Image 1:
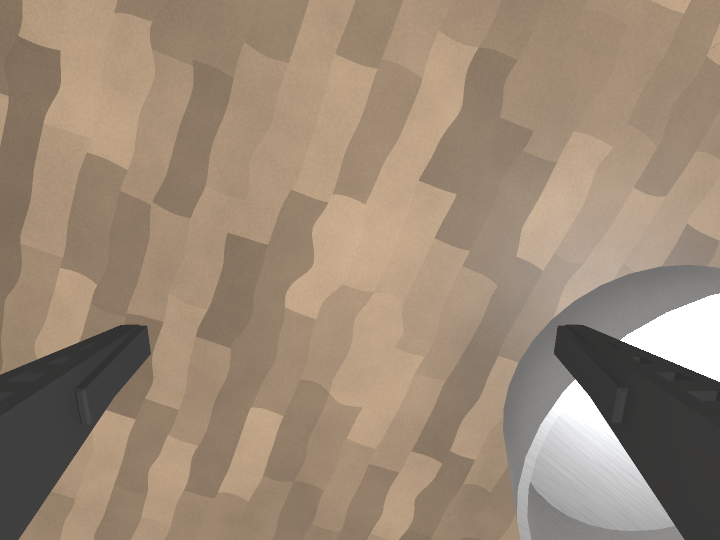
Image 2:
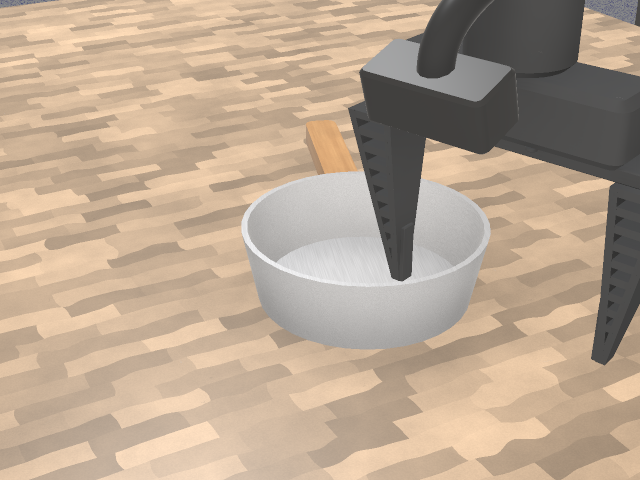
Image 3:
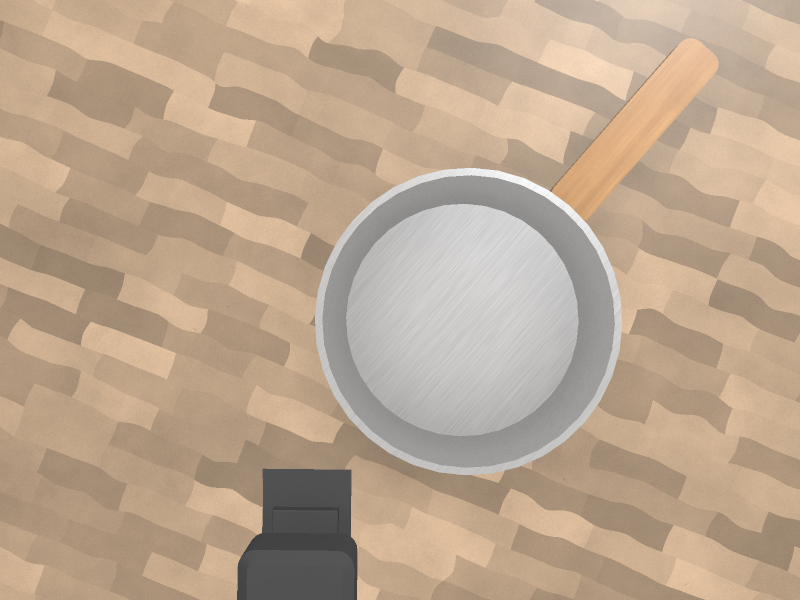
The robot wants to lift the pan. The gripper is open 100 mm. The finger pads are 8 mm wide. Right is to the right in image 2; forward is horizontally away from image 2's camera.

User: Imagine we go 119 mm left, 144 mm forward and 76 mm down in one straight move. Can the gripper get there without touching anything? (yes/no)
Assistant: no
